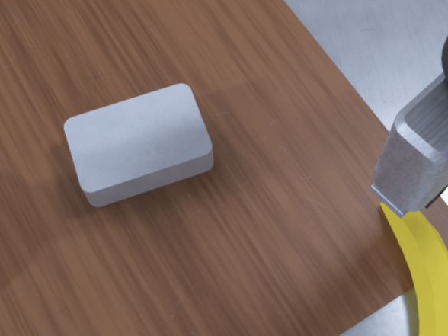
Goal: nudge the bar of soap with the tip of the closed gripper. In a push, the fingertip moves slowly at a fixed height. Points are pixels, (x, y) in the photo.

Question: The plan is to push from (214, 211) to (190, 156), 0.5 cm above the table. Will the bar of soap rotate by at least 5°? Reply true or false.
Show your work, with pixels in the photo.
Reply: In the photo, it goes mostly up.
The center of mass is at (140, 144). Projected to the push's height, it's at (141, 150).
The push's line passes right of the center of mass.
Pushing up, right of the center of mass, turns it counterclockwise.
Answer: true
